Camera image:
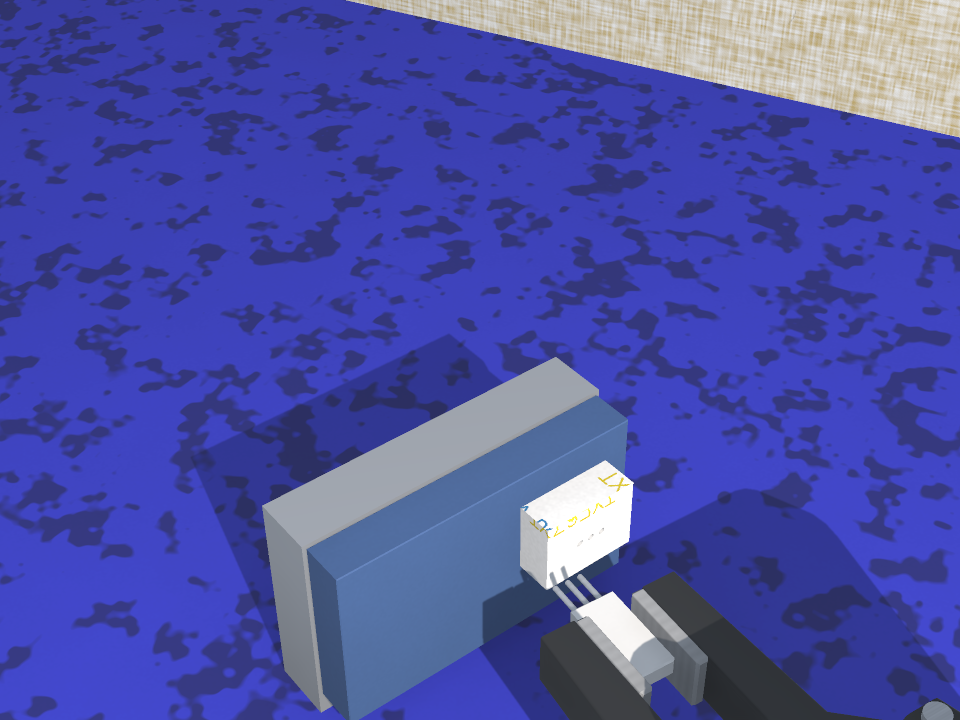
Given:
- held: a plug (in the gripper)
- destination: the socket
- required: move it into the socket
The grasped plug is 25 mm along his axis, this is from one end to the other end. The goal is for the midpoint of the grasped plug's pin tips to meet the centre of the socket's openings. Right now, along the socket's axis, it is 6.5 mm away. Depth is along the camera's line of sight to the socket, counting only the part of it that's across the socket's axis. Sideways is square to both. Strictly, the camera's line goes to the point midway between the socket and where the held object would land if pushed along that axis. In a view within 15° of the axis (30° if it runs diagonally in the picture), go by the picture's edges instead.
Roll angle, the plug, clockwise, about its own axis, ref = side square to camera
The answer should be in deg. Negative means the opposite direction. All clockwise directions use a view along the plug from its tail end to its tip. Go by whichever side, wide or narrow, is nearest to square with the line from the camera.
+29
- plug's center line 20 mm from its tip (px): (636, 658)
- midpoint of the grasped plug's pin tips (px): (567, 582)

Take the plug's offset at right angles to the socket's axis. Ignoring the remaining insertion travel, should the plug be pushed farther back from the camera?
Yes.
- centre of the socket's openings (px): (591, 537)
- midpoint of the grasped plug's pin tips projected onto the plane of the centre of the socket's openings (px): (543, 560)

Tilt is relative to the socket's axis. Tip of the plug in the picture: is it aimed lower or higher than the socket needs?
higher
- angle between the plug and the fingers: 0°

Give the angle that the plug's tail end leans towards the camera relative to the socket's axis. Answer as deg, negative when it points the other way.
+3

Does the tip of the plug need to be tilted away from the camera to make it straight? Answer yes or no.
no
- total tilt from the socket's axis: 6°
